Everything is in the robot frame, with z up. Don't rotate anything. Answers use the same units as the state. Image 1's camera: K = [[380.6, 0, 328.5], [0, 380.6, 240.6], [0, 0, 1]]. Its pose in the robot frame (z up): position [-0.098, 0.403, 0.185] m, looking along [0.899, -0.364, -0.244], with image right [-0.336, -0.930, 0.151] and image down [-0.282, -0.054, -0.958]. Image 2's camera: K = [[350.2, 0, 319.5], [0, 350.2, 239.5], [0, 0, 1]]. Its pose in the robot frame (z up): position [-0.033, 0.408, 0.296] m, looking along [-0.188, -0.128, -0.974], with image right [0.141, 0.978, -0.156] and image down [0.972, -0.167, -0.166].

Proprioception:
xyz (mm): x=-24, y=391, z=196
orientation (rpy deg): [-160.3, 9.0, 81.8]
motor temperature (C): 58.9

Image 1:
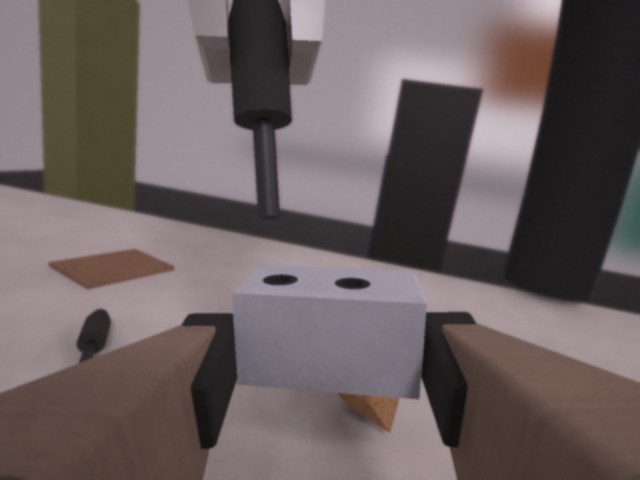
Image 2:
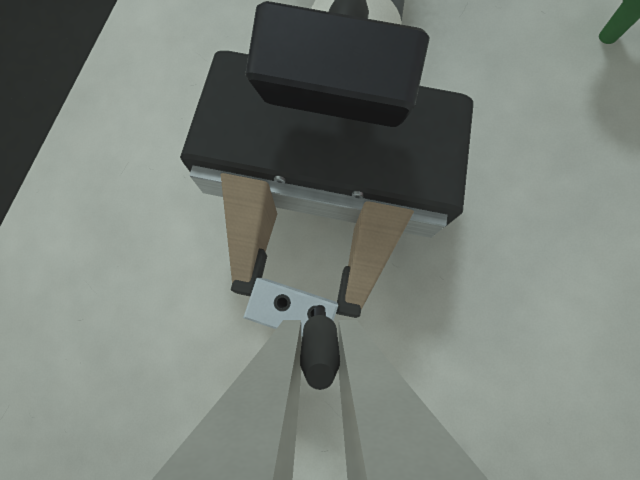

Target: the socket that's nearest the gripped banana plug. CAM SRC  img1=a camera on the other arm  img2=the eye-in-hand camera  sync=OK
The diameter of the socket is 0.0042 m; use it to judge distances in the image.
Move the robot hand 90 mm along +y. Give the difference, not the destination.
x=0, y=90, z=0
